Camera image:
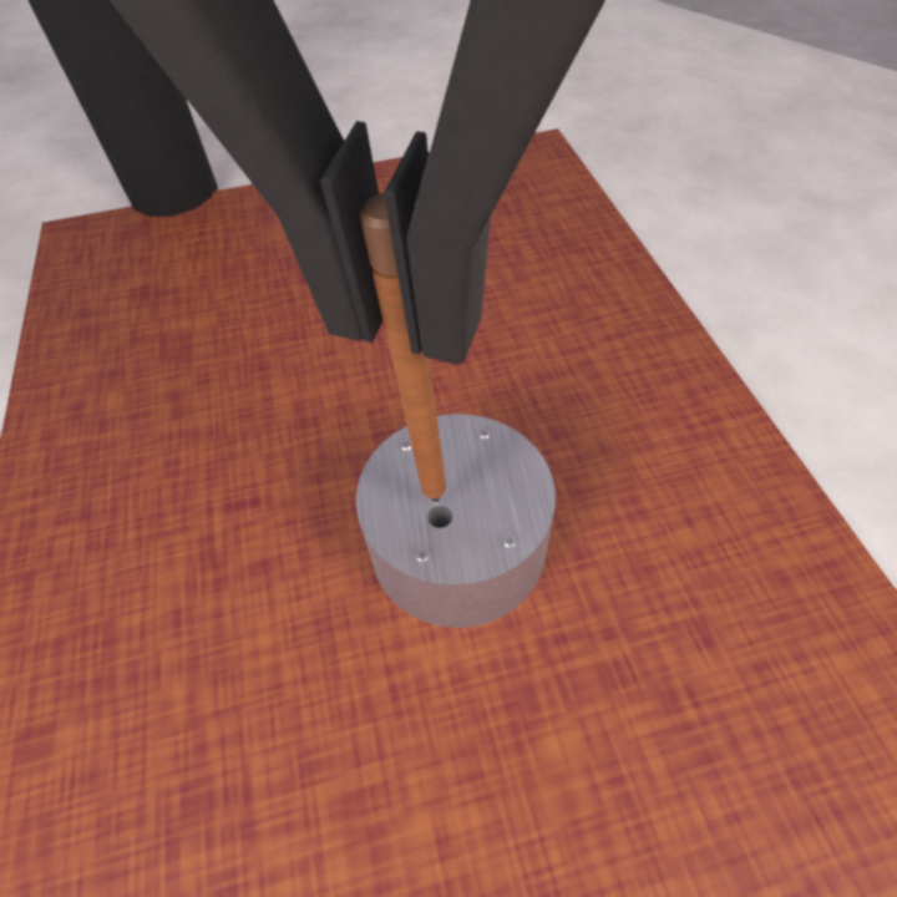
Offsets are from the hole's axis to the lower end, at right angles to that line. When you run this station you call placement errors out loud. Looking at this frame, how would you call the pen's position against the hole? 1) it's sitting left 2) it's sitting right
1

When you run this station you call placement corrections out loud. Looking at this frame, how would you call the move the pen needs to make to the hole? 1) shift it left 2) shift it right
2

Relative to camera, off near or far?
Far

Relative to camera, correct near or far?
Near

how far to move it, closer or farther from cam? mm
closer, 2.9 mm

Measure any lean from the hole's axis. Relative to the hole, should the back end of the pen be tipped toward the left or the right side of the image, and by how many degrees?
Toward the right side, 2 degrees

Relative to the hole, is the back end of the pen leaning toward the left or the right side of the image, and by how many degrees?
Toward the left side, 2 degrees

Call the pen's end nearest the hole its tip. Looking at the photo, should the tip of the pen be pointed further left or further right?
It should be pointed further left.

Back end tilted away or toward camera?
toward

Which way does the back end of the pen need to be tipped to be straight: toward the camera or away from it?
The back end needs to be tipped away from the camera.
